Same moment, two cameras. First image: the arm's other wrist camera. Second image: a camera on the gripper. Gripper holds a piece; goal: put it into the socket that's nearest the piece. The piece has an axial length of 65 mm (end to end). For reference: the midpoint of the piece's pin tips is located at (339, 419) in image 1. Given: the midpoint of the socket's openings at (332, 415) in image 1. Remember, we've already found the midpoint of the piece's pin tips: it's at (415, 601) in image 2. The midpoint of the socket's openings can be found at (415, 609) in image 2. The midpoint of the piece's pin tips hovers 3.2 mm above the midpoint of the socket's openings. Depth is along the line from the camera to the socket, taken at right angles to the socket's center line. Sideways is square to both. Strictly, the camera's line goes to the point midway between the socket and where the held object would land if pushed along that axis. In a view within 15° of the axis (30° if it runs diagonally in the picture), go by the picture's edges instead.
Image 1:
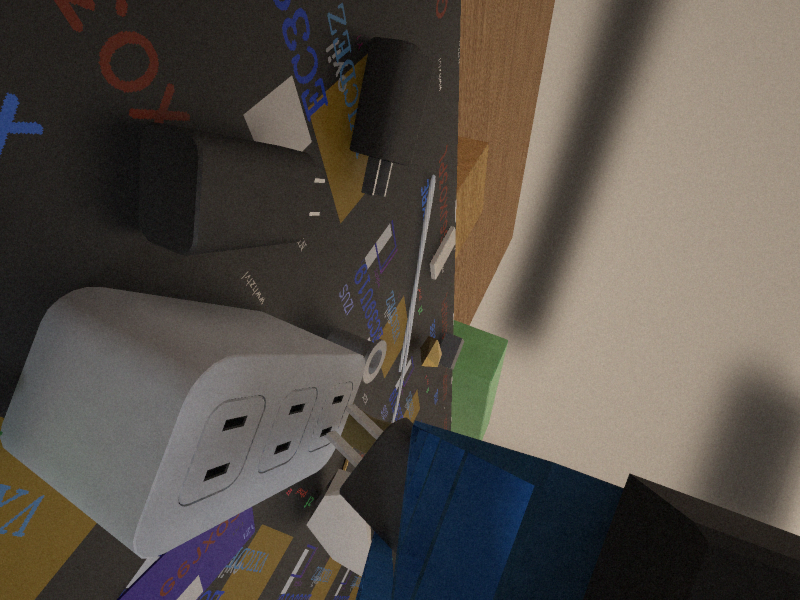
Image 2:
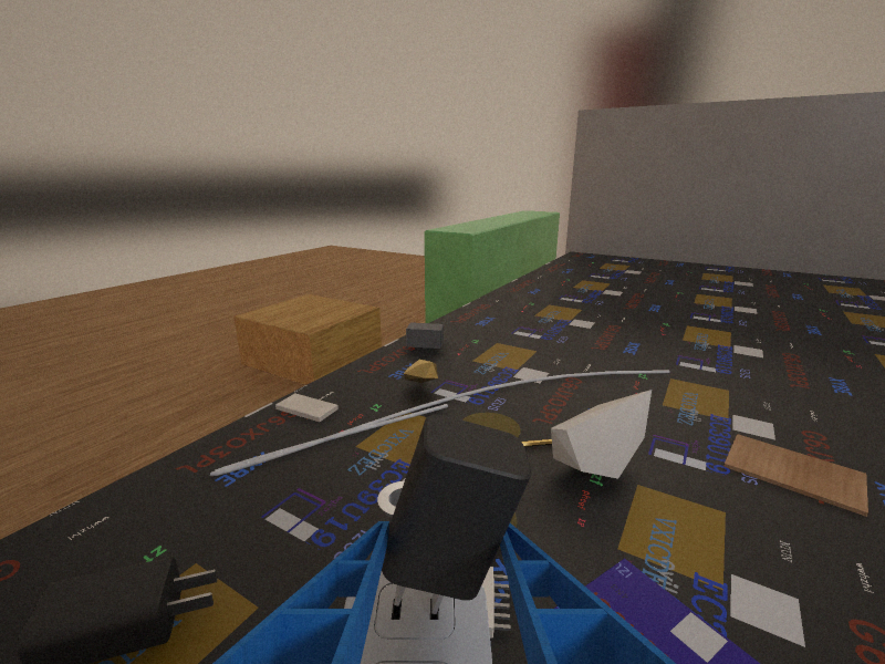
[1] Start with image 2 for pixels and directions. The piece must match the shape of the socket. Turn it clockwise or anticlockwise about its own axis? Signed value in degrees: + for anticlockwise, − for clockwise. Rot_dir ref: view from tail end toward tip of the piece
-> 0
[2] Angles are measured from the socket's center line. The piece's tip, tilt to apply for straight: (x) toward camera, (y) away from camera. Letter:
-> x
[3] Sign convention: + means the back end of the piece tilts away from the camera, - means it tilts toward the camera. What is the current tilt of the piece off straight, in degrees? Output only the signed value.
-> -2
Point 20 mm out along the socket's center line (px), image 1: (378, 439)
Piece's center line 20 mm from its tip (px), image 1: (378, 457)
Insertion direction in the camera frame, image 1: [-0.88, -0.33, 0.34]
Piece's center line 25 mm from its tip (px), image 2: (437, 546)
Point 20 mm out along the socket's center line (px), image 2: (414, 563)
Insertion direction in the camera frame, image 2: [0.00, 0.94, 0.34]
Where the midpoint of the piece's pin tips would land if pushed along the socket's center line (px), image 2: (415, 609)
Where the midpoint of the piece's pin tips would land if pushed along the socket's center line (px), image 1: (332, 415)
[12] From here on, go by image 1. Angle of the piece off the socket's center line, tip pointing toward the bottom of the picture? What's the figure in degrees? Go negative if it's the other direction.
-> -16
